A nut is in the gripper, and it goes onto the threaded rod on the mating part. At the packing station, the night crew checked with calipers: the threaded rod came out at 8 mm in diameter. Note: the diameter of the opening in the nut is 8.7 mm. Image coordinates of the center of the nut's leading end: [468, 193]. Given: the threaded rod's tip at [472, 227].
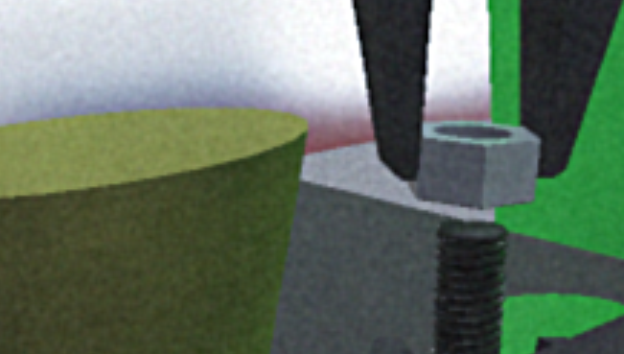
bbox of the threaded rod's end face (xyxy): [437, 219, 508, 236]
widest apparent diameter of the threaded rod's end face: 71 px
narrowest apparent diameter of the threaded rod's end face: 17 px
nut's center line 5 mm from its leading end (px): [471, 148]
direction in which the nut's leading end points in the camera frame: [-0.04, 0.95, 0.30]
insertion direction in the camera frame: [-0.02, 0.96, 0.27]
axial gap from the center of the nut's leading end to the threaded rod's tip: 3 mm
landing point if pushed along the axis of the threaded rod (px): [466, 221]

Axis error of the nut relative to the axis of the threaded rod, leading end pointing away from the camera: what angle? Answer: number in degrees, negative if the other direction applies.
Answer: 1

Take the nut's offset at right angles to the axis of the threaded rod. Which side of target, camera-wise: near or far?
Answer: Far.
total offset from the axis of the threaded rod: 3 mm
